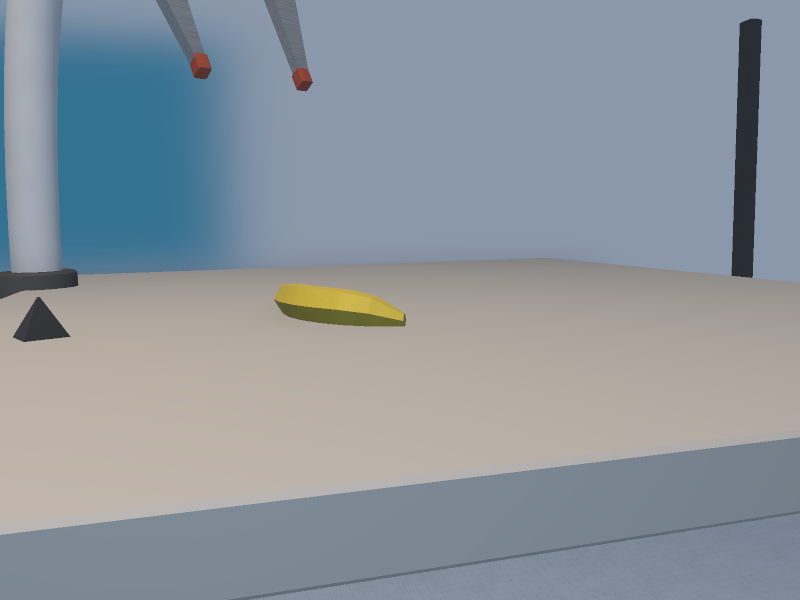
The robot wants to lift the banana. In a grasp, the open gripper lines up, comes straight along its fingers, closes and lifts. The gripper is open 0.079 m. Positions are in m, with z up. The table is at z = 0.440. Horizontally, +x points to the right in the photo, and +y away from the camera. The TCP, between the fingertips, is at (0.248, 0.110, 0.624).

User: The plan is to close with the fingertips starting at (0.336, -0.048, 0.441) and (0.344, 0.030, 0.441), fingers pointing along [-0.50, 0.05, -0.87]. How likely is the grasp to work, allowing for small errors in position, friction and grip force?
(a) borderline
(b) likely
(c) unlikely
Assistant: c
